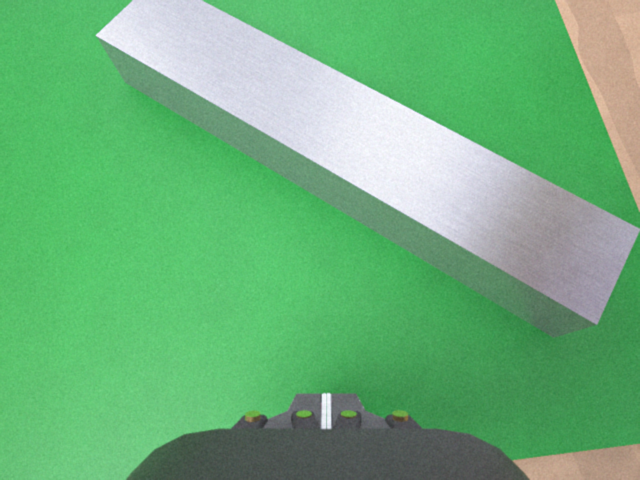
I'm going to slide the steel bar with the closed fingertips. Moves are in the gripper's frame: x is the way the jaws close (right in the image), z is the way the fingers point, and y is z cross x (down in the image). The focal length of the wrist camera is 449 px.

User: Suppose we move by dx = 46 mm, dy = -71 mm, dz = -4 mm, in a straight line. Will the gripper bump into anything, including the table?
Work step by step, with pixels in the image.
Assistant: Path of the gripper's tip: (326, 415) to (462, 209)
Height above the table: 20 mm to 50 mm
Nothing is in the way.
Answer: No.

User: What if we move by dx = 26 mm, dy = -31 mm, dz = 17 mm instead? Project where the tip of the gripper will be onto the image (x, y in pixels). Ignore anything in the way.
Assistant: (392, 317)
